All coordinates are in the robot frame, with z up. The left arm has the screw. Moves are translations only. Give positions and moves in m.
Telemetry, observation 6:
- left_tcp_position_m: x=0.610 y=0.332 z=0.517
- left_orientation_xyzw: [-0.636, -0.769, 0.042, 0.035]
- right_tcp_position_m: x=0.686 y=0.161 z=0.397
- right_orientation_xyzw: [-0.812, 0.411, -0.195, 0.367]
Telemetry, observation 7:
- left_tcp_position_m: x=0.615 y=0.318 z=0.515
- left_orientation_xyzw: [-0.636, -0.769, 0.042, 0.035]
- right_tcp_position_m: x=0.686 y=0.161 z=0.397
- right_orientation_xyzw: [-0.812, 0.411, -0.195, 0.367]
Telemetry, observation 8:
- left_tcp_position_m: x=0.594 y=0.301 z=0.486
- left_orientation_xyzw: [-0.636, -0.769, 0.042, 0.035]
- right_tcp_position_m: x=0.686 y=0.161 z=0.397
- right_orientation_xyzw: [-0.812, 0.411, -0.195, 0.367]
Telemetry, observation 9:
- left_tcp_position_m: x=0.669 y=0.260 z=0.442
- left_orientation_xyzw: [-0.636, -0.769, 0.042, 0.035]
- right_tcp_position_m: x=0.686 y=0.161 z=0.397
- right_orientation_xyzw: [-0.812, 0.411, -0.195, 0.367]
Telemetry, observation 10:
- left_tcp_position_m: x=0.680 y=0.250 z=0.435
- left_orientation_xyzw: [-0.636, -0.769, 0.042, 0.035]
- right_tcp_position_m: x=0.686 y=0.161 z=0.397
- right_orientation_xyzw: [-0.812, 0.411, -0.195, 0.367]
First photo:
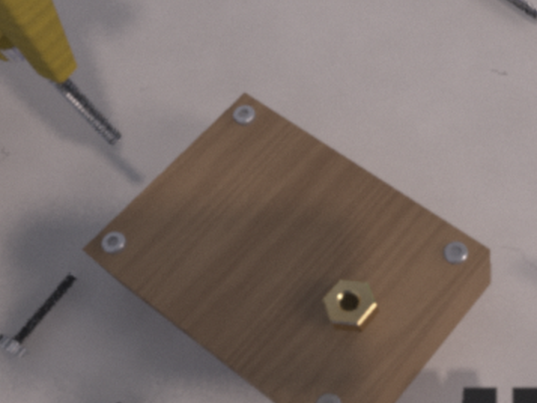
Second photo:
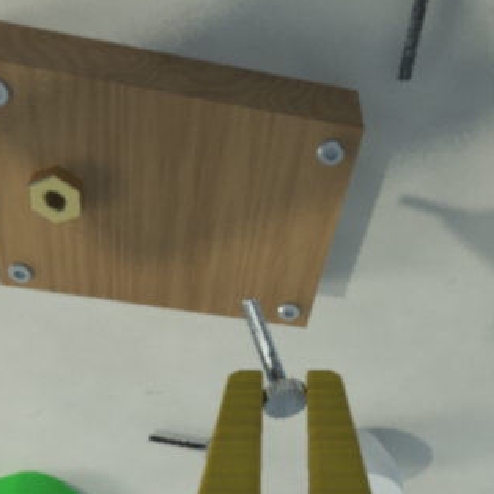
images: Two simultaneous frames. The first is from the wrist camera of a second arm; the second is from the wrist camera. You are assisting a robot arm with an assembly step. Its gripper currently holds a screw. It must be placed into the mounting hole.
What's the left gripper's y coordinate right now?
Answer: 0.250 m
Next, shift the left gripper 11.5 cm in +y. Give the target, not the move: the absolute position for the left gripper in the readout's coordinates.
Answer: x=0.680 y=0.365 z=0.435
